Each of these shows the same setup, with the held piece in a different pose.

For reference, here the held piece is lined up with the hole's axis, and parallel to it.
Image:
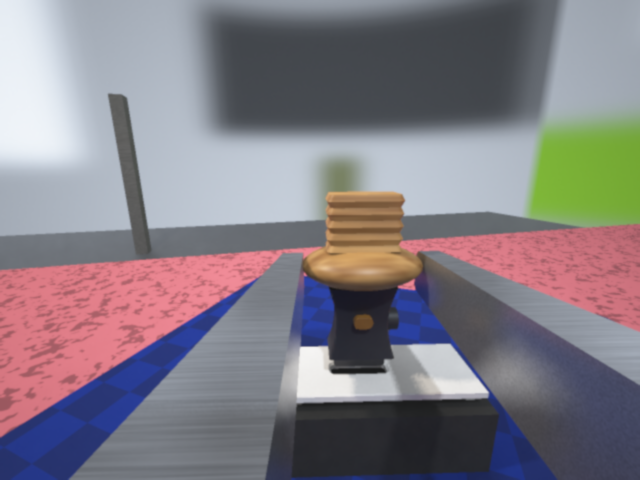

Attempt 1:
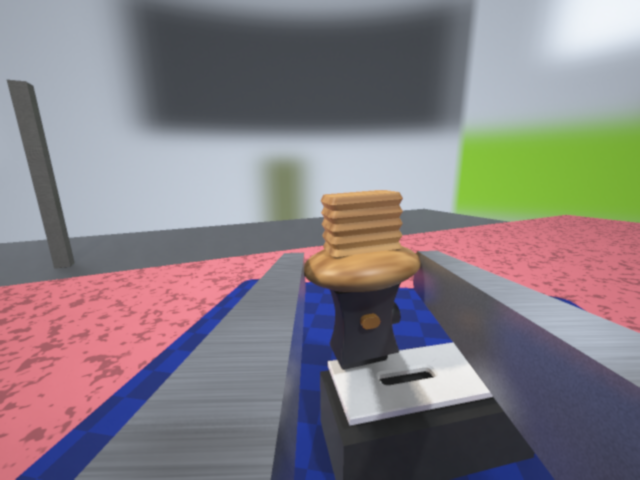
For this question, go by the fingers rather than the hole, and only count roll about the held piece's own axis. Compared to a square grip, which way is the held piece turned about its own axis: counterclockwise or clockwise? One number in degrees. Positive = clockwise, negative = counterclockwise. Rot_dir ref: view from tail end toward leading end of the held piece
-12.7

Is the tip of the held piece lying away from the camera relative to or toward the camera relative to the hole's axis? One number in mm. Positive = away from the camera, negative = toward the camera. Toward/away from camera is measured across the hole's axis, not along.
0.2
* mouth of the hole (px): (407, 374)
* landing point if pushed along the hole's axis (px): (363, 366)

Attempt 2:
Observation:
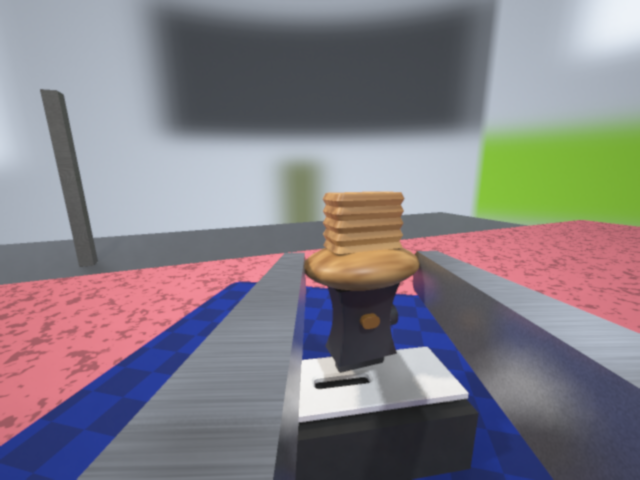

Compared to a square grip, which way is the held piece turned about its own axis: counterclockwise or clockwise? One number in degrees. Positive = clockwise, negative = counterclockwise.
-17.1

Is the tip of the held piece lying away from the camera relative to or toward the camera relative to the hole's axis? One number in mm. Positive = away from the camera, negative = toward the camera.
2.1
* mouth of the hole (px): (342, 379)
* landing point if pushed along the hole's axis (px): (359, 376)

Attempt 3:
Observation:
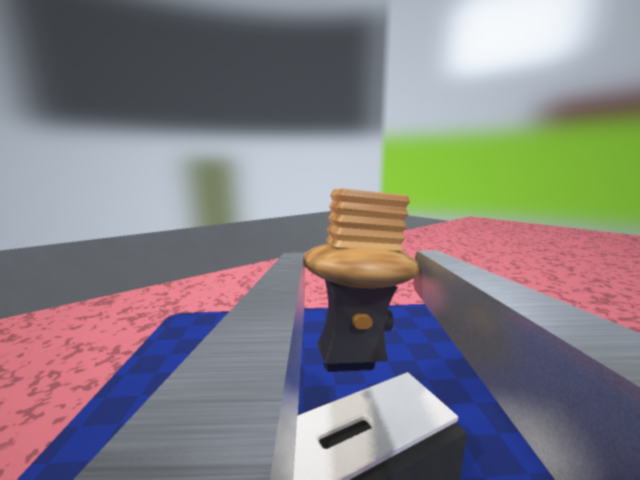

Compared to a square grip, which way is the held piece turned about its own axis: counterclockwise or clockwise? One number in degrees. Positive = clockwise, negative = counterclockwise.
-10.9

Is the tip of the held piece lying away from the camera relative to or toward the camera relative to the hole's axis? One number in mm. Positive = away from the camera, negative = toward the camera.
5.4
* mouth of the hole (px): (346, 429)
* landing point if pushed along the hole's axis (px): (348, 417)

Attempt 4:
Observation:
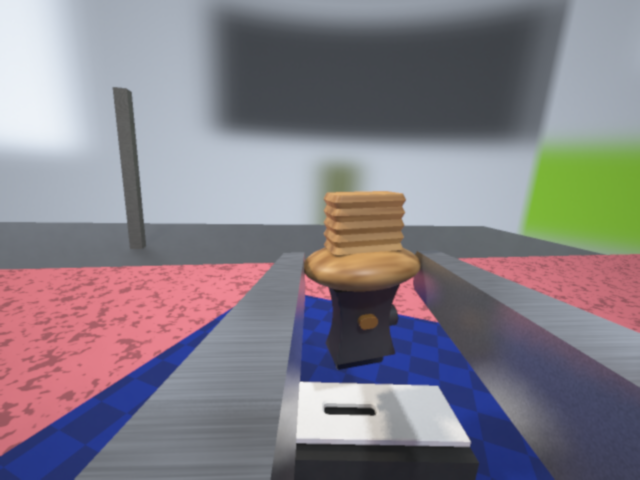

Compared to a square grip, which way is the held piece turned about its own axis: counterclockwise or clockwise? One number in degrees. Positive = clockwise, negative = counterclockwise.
-12.9

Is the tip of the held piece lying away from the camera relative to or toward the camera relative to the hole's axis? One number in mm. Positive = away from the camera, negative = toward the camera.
-1.2
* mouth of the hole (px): (350, 407)
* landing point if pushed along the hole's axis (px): (354, 410)

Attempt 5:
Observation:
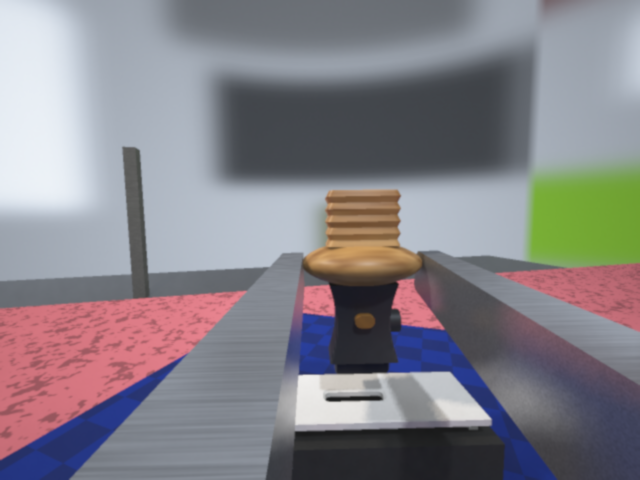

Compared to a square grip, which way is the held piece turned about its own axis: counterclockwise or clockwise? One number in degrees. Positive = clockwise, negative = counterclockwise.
0.0

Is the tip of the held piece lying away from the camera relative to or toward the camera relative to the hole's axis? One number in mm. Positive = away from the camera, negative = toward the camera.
-0.5
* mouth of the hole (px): (354, 394)
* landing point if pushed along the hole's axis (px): (361, 396)

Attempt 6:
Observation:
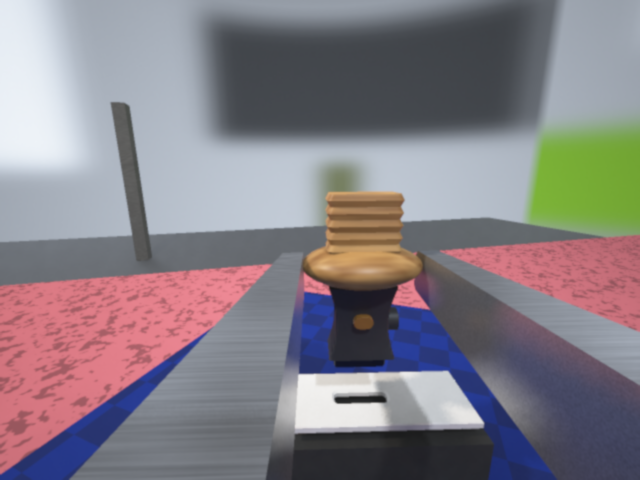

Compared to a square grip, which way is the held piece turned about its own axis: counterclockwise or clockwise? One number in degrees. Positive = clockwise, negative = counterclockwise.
0.0

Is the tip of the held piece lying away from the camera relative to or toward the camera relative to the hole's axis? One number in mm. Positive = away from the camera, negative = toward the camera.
-3.1
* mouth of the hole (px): (360, 396)
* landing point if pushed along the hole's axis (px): (357, 401)

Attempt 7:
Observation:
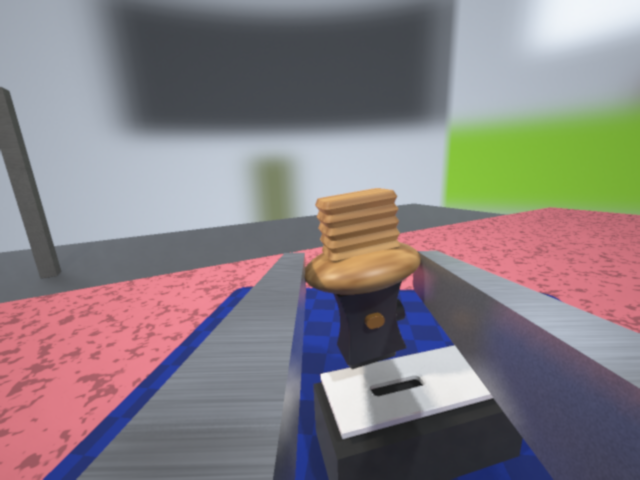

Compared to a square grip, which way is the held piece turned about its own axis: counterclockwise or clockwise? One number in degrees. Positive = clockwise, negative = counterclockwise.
-13.0

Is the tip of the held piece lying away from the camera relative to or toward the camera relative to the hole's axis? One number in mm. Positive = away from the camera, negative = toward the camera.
0.7
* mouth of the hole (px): (397, 383)
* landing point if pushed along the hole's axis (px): (371, 379)
